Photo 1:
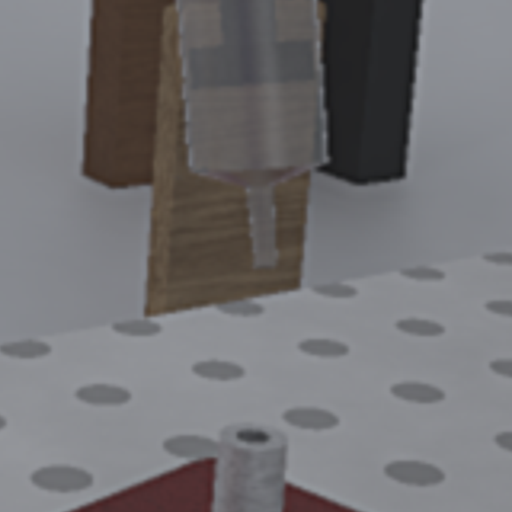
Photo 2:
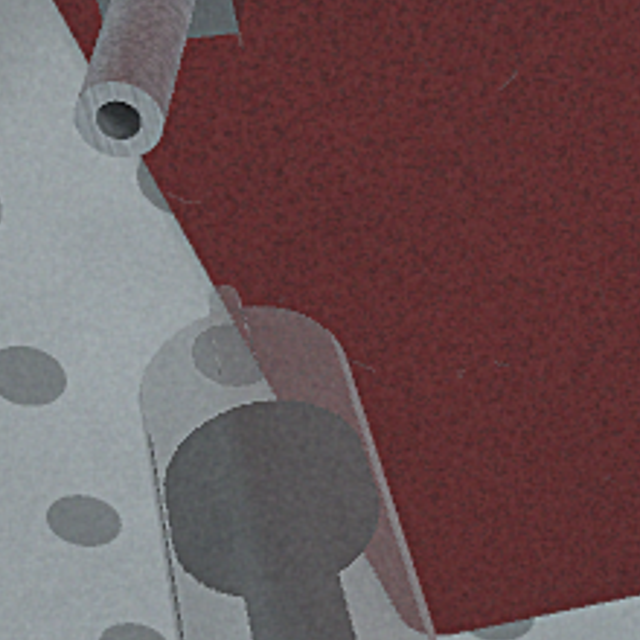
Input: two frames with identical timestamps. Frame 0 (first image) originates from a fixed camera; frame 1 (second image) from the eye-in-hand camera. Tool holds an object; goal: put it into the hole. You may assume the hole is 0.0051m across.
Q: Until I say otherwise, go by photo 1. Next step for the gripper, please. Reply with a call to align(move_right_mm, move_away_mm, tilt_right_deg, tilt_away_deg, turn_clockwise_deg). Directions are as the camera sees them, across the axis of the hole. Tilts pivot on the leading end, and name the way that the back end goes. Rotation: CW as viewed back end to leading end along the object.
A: align(0.2, -15.6, 9, -12, 0)
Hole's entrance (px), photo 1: x=253, y=436
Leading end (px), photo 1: x=265, y=266
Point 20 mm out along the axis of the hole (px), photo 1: x=264, y=304
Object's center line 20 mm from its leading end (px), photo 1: x=256, y=132
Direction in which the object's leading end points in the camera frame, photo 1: [0.07, 1.00, 0.04]
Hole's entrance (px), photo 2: x=118, y=120
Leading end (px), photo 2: x=222, y=297
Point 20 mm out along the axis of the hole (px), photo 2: x=87, y=228
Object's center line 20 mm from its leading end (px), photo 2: x=253, y=425
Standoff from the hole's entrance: 20.8 mm
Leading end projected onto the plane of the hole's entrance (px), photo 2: x=242, y=182
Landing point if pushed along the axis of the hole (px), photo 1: x=255, y=396
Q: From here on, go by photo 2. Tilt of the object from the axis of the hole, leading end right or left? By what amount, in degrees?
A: Left, 14°
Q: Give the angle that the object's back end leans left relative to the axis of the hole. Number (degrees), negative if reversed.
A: -14
